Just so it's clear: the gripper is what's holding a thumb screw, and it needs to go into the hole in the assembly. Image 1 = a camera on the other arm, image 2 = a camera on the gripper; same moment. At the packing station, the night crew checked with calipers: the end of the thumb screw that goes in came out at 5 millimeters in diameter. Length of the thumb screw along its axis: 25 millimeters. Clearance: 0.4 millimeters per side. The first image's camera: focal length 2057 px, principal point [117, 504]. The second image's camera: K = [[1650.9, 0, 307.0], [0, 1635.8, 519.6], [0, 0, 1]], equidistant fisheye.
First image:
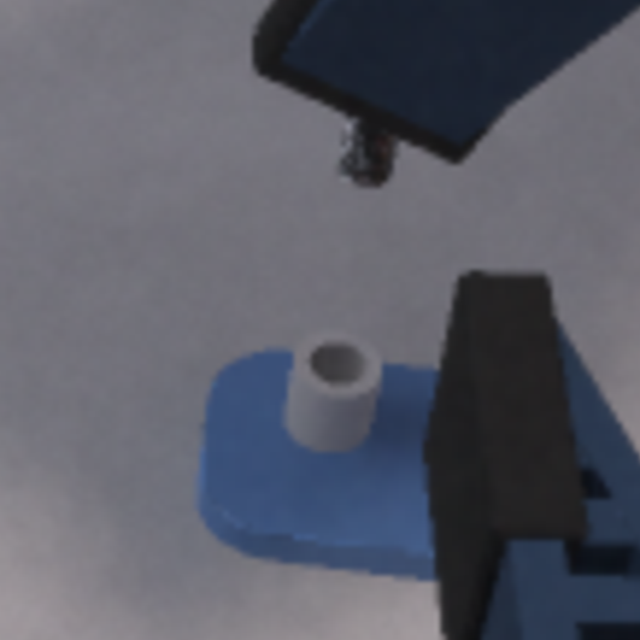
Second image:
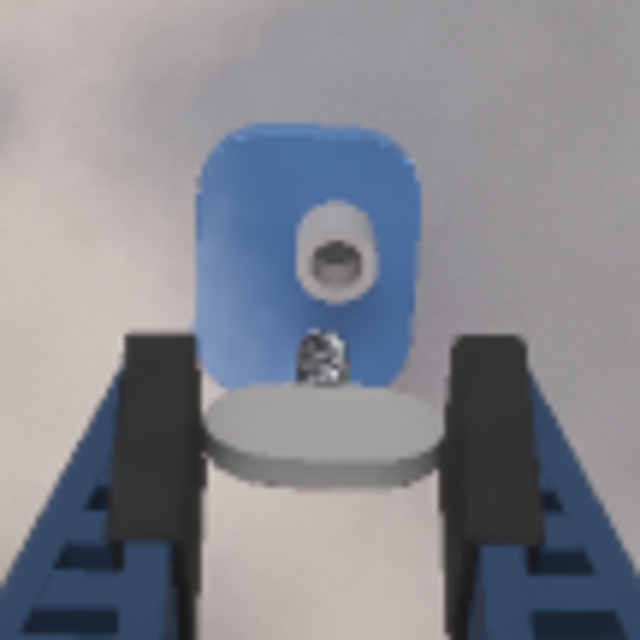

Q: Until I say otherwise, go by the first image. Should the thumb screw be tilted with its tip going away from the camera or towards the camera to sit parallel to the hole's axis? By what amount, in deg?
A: Unclear from this view: probably between 26° towards and 11° away. I'd look again from closer, or from another side.
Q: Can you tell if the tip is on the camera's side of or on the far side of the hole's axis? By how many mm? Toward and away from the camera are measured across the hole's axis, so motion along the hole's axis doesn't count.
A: Camera's side, 1.9 mm
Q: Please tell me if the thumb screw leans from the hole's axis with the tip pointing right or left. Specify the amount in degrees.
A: Unclear from this view: somewhere between 20° left and 14° right. I'd look again from closer, or from another side.
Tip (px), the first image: [364, 171]
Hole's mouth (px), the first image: [338, 363]
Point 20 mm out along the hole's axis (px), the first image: [368, 215]
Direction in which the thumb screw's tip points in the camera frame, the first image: [-0.06, 0.64, 0.76]
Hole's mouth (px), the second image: [336, 265]
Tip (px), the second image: [322, 352]
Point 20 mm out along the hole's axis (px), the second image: [339, 337]
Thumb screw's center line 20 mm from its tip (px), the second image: [323, 448]
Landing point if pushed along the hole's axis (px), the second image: [321, 253]
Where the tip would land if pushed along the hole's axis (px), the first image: [324, 374]
